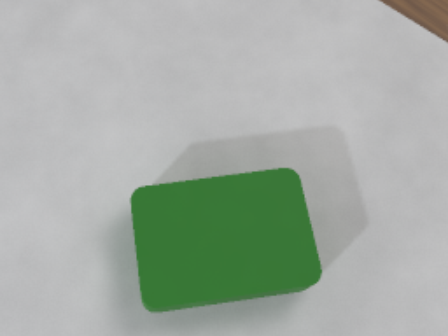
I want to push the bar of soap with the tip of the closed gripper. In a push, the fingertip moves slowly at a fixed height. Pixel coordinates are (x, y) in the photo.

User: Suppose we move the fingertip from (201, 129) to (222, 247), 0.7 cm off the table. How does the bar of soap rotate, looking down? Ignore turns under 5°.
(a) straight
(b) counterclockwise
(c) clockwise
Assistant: a
